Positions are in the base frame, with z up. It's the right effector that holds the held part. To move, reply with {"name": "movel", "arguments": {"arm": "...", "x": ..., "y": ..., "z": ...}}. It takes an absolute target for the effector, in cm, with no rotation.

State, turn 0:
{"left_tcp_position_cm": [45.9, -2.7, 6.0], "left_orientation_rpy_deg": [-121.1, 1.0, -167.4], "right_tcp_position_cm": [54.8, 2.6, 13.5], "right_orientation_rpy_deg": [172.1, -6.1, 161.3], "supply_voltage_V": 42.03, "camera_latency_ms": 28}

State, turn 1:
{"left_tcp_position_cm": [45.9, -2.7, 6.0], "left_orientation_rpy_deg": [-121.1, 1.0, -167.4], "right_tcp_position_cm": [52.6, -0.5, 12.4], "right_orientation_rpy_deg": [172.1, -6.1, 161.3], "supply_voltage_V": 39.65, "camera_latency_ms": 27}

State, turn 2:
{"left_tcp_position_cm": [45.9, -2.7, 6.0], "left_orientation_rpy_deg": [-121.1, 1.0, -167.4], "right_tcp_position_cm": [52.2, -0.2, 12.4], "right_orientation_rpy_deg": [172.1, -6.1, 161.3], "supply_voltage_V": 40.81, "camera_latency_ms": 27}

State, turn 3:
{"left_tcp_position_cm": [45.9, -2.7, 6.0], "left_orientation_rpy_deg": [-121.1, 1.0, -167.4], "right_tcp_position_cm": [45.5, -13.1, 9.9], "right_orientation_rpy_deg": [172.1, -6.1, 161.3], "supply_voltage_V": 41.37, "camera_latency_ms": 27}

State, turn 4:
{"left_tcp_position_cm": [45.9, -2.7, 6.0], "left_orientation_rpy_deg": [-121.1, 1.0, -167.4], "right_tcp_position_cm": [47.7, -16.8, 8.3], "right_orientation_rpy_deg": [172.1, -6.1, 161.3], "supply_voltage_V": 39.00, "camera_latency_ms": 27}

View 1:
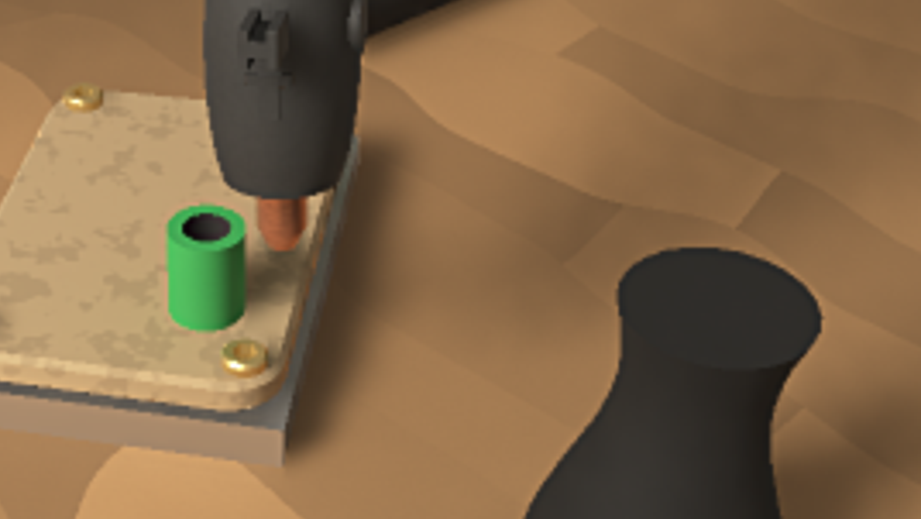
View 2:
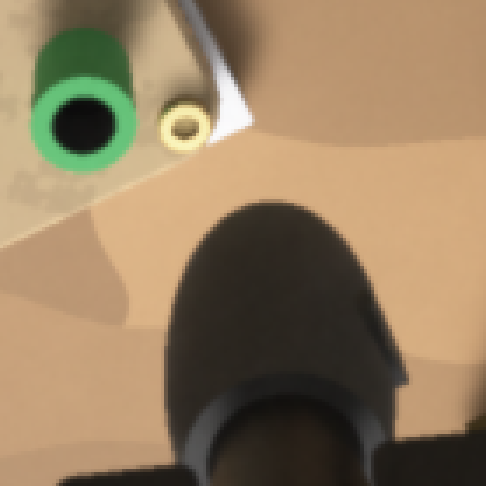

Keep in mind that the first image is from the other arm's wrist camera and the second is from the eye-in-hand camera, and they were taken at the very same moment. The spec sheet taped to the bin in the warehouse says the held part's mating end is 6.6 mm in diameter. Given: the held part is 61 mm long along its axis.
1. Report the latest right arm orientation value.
[172.1, -6.1, 161.3]
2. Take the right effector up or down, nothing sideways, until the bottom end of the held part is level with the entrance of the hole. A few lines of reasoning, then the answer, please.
Now at [47.7, -16.8, 8.3]
Move by [0.0, 0.0, -1.0]
x: 47.7 + 0.0 = 47.7
y: -16.8 + 0.0 = -16.8
z: 8.3 - 1.0 = 7.3
Final answer: {"name": "movel", "arguments": {"arm": "right", "x": 47.7, "y": -16.8, "z": 7.3}}
